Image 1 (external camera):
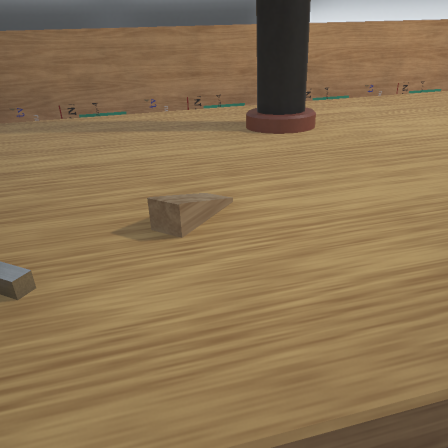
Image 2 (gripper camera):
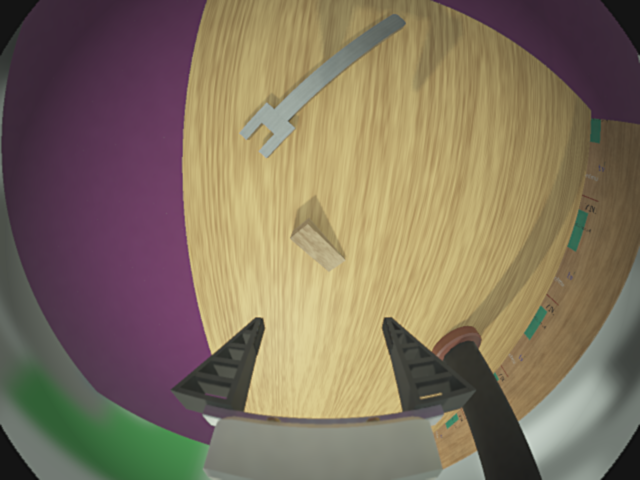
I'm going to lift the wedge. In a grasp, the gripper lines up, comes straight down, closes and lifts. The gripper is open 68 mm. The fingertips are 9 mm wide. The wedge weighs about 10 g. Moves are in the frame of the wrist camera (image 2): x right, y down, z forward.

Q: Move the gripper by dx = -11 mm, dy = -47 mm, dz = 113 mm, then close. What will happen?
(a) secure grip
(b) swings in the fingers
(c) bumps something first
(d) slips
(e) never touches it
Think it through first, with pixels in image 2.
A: Open fingertips: (278, 240) and (343, 240)
Their height above the table: 4 mm
Way in: clear.
The fingers overlap it by 15 mm from their tips.
Width at the pads: 35 mm
Once gripped, the pads press on it about 10° from head-on.
Weight: about 10 g
Center of mass: (314, 243), 3 mm horizontally from the middle of where it's gripped
The pads can hold that.
Answer: a

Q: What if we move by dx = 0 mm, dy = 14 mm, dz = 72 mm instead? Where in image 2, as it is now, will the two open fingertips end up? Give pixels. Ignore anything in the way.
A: (283, 309) and (360, 309)

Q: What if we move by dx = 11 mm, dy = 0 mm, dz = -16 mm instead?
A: (277, 334) and (409, 331)

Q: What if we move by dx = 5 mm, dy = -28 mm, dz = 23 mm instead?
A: (278, 270) and (382, 269)

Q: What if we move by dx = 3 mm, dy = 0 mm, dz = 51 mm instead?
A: (283, 300) and (369, 300)

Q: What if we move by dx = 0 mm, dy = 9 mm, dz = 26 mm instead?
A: (273, 321) and (371, 321)

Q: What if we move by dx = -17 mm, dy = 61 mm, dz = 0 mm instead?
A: (247, 400) and (348, 405)

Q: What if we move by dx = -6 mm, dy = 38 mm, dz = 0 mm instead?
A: (260, 376) and (368, 377)

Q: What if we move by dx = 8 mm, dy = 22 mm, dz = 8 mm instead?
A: (282, 350) and (388, 348)
